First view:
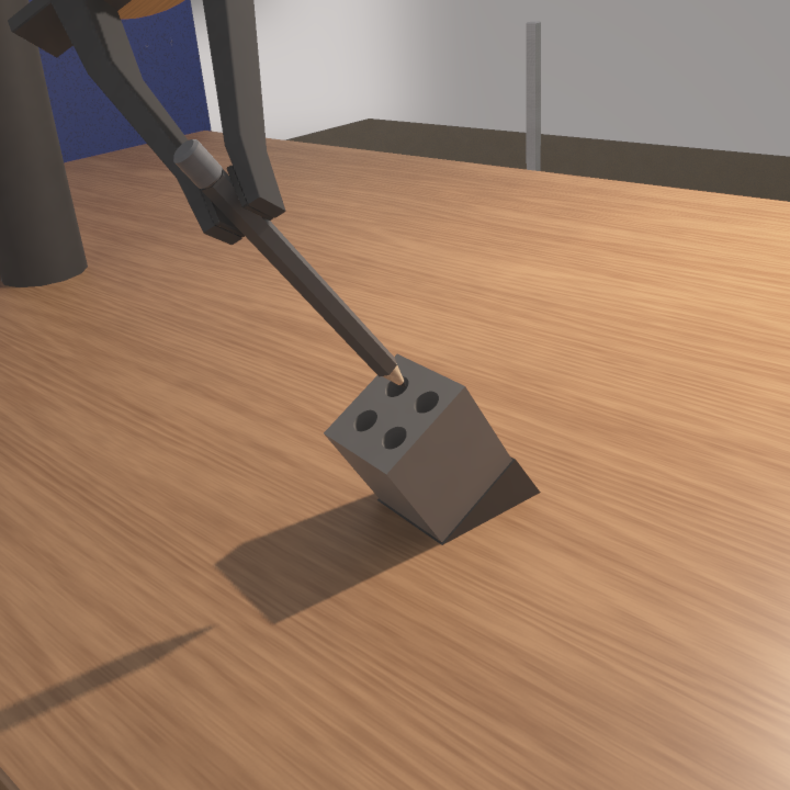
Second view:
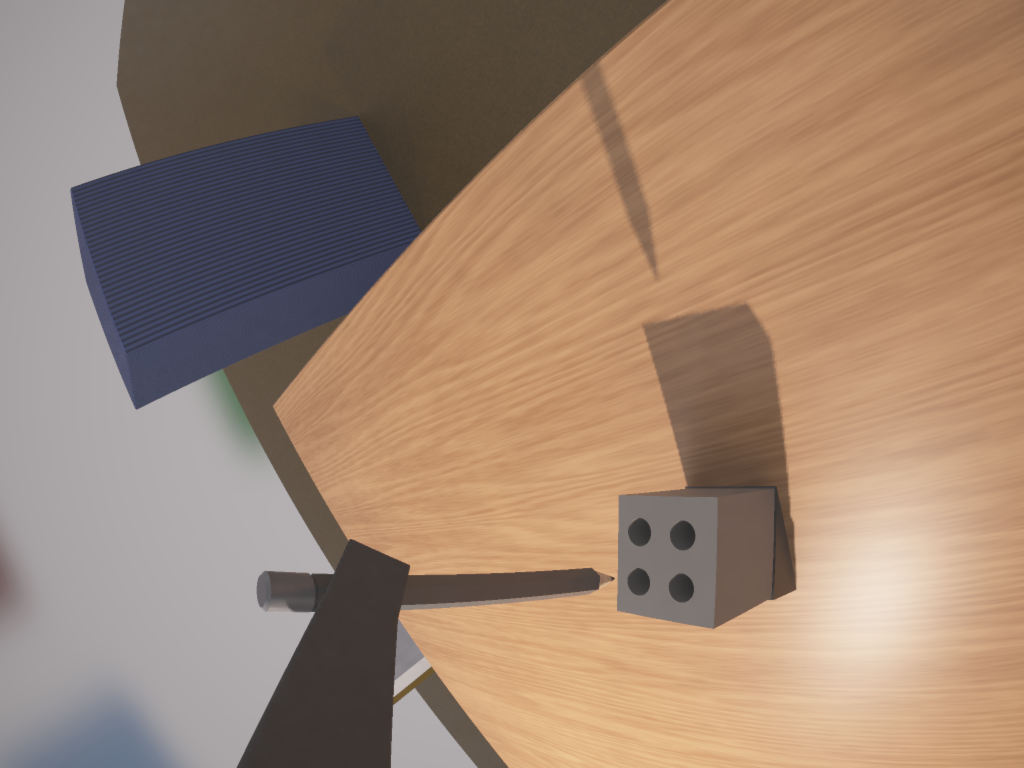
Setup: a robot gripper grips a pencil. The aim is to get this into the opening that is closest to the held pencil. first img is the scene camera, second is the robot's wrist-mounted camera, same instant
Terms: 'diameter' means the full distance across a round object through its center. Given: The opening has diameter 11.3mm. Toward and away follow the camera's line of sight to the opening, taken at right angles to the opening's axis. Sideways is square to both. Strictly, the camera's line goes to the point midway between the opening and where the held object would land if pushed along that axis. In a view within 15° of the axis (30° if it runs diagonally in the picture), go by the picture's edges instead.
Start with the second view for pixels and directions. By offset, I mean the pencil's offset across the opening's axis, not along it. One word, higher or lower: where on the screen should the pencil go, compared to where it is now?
lower

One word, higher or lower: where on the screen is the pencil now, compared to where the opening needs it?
higher

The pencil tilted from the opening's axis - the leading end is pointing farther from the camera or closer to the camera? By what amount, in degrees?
Farther, 3°

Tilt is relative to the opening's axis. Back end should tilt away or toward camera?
away

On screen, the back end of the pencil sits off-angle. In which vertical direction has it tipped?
Up

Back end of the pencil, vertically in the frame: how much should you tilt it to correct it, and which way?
5°, down
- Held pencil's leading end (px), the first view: (405, 386)
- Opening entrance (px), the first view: (426, 402)
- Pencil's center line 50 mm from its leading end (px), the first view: (332, 309)
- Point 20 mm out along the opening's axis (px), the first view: (404, 371)
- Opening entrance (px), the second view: (638, 581)
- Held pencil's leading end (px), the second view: (613, 578)
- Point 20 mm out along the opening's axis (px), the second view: (605, 590)
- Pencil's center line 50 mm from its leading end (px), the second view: (514, 587)
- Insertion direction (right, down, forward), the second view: [0.76, 0.09, 0.64]
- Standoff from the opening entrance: 15 mm
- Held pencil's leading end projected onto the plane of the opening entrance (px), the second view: (637, 572)
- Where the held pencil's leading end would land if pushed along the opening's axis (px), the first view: (421, 409)

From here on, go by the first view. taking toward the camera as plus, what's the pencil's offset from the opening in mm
+2 mm

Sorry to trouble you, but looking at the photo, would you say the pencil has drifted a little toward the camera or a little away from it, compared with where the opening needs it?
toward

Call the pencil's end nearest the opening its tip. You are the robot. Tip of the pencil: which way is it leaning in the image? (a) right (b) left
a

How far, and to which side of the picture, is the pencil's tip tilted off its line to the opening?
6° to the right
